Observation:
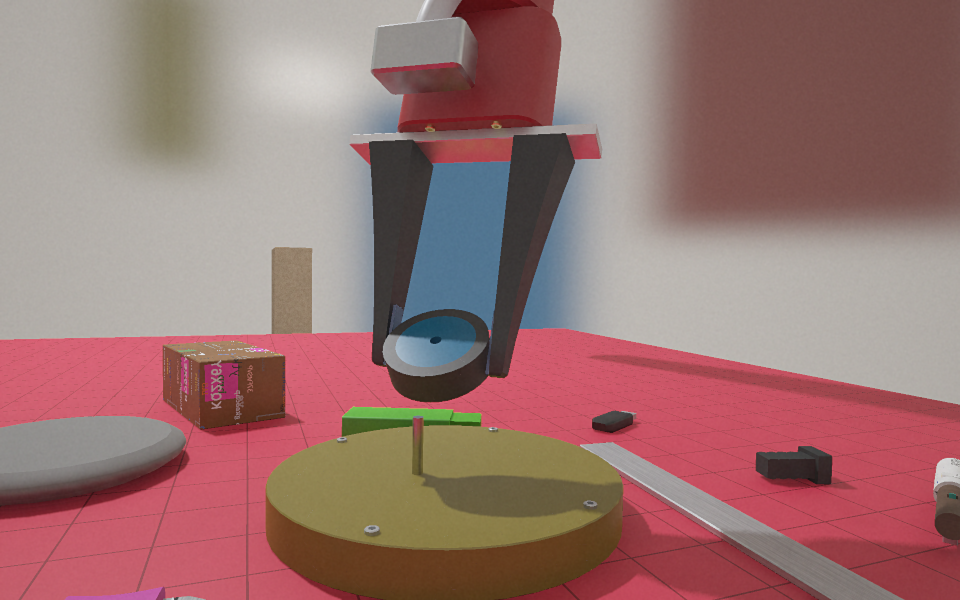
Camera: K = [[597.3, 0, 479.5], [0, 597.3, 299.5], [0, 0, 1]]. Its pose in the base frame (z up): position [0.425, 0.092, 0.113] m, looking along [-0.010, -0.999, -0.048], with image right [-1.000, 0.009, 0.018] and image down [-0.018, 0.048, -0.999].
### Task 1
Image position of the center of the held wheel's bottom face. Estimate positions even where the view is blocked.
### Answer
[442, 367]

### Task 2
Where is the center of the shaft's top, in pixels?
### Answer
[418, 416]

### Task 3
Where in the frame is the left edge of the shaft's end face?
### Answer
[412, 416]

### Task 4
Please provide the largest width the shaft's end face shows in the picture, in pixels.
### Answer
11 px

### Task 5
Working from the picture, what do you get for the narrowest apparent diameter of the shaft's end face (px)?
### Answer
3 px

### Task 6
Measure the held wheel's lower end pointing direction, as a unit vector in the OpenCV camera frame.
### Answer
[0.15, 0.82, 0.55]

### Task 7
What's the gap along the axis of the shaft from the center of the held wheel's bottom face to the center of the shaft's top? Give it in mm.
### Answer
22.4 mm

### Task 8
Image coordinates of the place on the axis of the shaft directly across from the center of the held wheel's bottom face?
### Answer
[418, 368]

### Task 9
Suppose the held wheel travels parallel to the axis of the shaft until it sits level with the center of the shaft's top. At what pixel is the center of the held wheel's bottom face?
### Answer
[441, 414]

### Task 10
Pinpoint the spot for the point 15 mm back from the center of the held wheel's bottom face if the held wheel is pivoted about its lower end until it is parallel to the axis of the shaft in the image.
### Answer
[442, 334]

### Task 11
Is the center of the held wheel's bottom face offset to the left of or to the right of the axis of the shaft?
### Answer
right

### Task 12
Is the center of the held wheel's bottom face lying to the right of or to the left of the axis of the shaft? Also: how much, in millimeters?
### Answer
right, 10.7 mm

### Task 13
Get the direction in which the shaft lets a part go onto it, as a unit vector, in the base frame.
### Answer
[0.00, 0.00, -1.00]

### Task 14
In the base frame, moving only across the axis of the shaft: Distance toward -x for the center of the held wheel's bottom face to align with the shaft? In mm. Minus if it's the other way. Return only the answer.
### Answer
-10.4

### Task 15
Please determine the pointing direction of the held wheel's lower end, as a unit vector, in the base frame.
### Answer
[-0.17, -0.51, -0.85]

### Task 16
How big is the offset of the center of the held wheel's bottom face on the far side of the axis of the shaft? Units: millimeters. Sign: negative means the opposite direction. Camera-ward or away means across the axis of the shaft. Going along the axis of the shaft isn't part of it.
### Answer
3.9

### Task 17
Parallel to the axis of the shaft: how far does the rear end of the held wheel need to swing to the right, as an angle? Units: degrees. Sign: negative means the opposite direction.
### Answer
12

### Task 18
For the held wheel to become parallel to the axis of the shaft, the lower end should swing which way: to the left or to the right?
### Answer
left

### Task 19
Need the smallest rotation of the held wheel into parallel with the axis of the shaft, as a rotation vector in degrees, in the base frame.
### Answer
[31, -10, 0]

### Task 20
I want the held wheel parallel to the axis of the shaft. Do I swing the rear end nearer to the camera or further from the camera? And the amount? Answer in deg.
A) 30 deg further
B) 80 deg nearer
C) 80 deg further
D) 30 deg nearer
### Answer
A

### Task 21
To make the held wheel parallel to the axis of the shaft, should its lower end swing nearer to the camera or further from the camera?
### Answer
nearer

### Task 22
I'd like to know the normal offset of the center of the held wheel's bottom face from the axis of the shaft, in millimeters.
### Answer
11.4 mm
